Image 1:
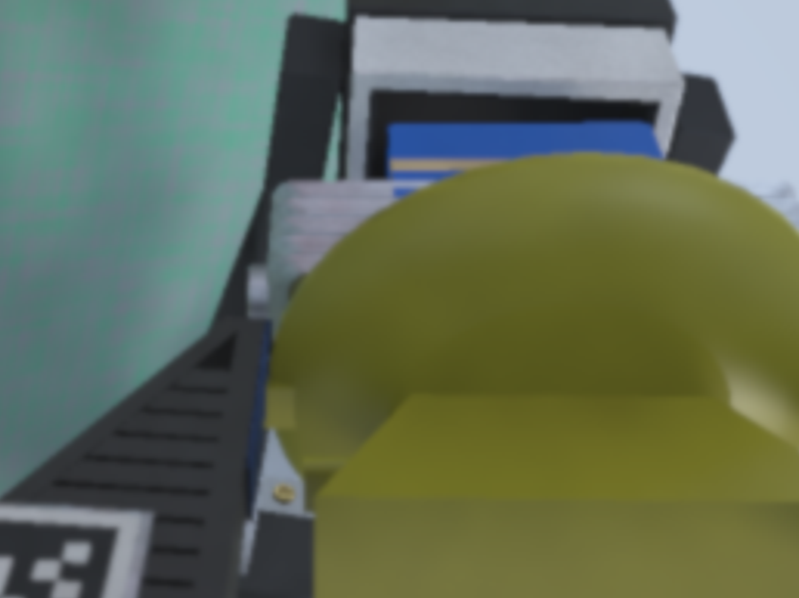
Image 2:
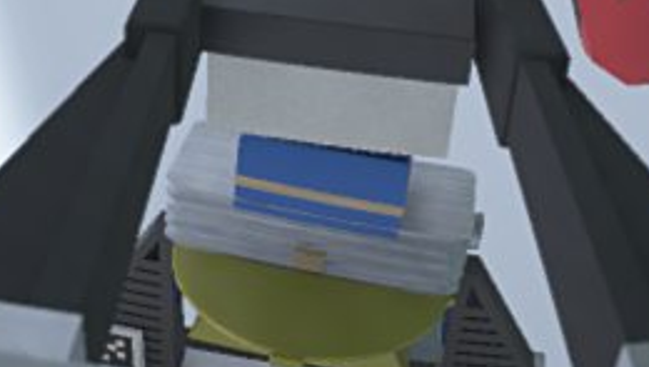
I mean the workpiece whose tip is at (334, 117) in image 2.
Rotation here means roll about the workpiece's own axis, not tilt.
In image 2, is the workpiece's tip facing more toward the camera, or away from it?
toward
